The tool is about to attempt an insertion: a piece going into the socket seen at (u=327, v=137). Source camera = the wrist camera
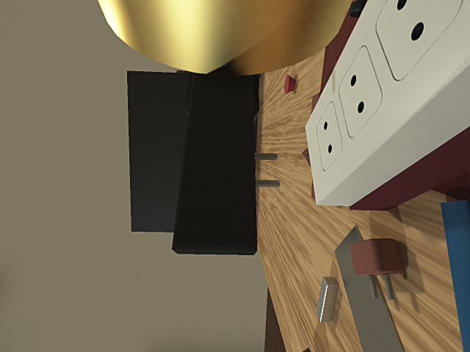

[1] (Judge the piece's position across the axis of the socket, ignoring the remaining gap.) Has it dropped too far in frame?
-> Yes
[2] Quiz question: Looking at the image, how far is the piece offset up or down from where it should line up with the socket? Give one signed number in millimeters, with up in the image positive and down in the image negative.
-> -22.5 mm
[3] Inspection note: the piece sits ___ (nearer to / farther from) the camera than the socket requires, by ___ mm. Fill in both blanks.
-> Nearer to, 16.4 mm
